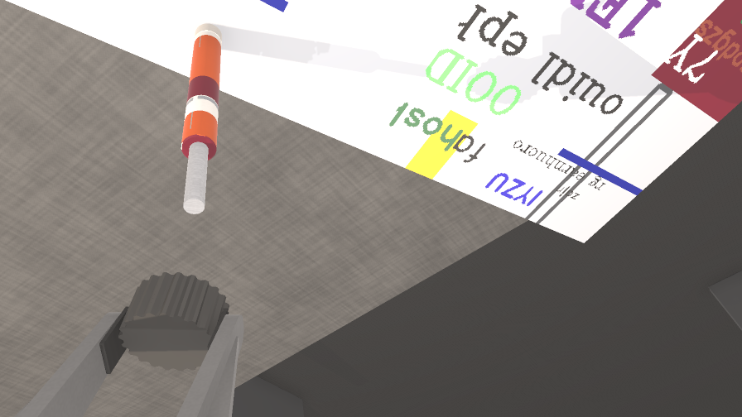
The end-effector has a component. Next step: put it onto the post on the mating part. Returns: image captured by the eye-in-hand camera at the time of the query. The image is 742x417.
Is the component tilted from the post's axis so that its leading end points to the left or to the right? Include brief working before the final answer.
Leading end at (183, 302)
10 mm back along its center line: (173, 331)
If it were straight, that would be at (180, 331)
The difference has a component of 7.4 px to the left
At about 3.88 px/mm, that's 7.4 / 3.88 = 1.9 mm
Its rear end leans asin(1.9 / 10) = 11° that way, so its leading end points to the right
Answer: right
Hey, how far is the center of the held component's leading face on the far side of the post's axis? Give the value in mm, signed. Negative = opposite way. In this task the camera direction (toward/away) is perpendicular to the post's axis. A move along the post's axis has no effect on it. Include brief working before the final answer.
Leading end at (183, 302), post at (194, 206)
Gap along the axis ≈ 44.5 mm
Pushed straight on, it lands at (192, 200)
Its miss has a component of 5.7 px nearer to the camera
Scale that way ≈ 2.18 px/mm
Offset = 5.7 / 2.18 = 2.6 mm
Answer: -2.6
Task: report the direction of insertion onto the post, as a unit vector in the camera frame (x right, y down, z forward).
[-0.17, -0.67, 0.73]
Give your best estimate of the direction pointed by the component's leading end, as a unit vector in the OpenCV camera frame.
[0.02, -0.66, 0.75]
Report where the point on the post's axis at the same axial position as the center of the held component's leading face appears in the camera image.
(185, 308)
